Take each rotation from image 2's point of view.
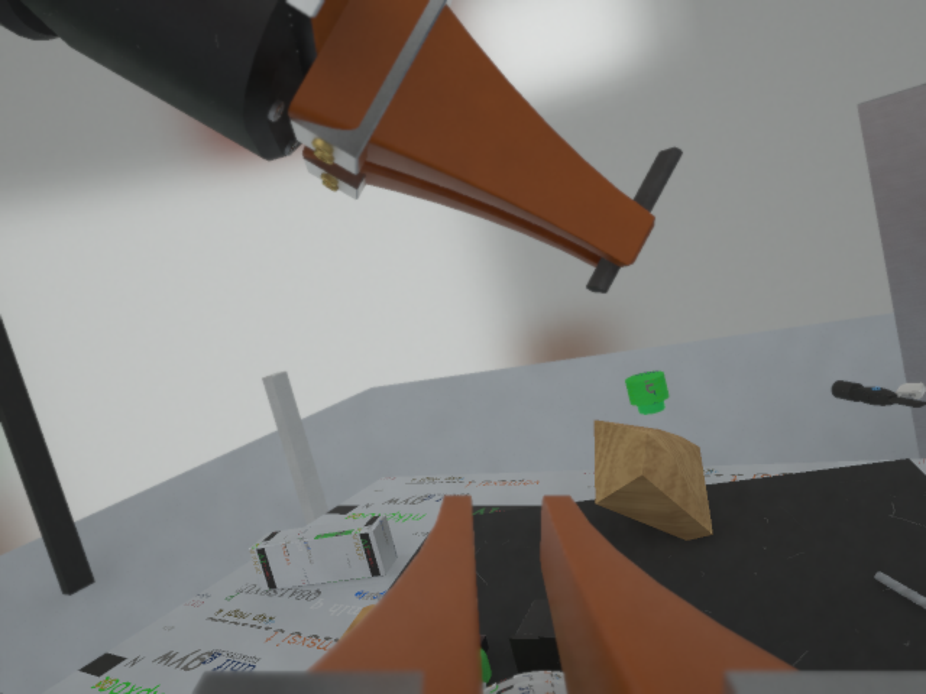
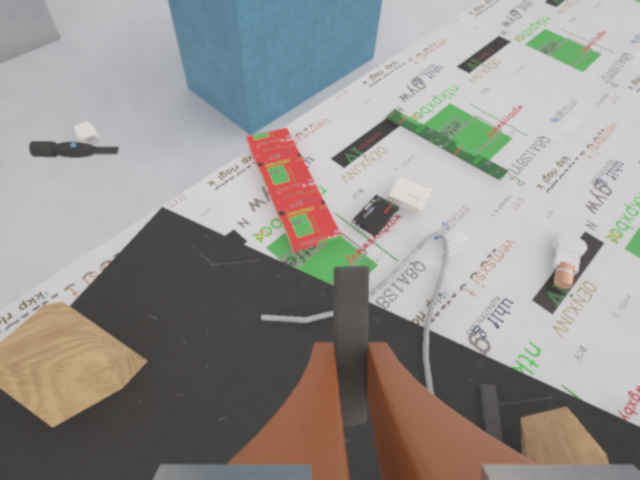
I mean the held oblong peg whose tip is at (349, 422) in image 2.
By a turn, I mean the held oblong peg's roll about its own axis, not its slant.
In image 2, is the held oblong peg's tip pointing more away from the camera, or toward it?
Away
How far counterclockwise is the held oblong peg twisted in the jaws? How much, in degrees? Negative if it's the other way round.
7.8
